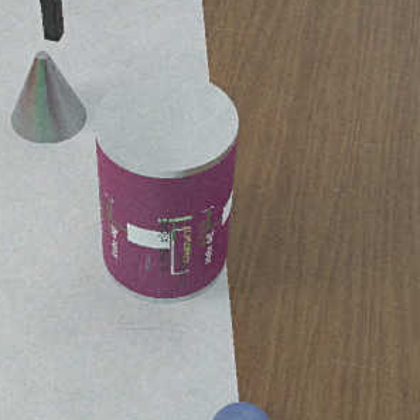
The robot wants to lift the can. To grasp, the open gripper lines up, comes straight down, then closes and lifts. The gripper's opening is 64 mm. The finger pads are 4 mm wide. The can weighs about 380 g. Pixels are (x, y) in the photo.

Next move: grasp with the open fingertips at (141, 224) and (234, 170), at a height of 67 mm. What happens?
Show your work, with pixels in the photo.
Way in: a finger hits the can at (134, 166).
Answer: A finger hits the can on the way in.
